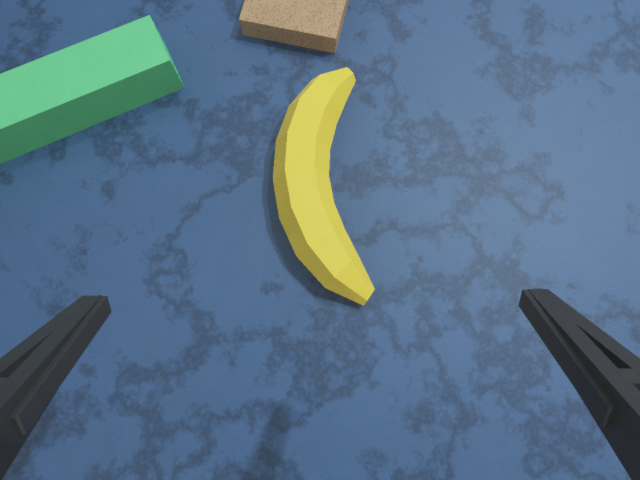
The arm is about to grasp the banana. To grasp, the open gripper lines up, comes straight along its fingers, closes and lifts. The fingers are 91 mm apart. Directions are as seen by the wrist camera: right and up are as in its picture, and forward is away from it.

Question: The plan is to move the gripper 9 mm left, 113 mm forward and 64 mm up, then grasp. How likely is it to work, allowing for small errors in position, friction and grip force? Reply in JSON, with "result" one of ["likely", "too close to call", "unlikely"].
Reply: {"result": "too close to call"}

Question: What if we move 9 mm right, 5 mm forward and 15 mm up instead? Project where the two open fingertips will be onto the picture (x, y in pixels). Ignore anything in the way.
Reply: (159, 237) and (547, 231)

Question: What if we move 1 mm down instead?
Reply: (111, 305) and (521, 299)

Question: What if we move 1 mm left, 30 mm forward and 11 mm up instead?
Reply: (154, 251) and (468, 246)

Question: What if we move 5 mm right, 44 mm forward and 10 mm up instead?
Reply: (188, 253) and (473, 249)

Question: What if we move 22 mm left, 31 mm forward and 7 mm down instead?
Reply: (82, 311) and (396, 307)
